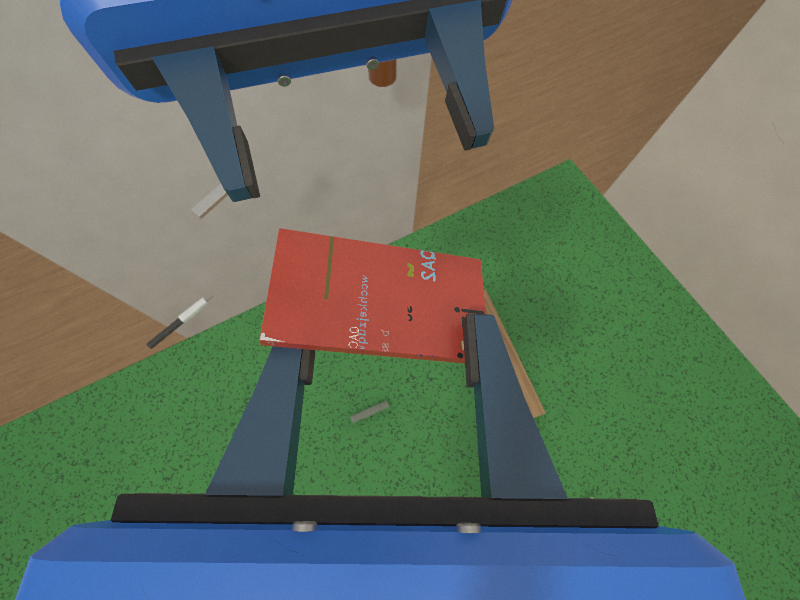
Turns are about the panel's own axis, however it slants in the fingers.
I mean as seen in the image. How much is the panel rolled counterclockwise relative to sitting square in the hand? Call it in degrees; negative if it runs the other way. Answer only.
-14

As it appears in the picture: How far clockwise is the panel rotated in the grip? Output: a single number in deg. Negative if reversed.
14

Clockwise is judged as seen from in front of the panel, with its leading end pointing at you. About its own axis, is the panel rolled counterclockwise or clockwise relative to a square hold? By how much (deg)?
Counterclockwise, 14°
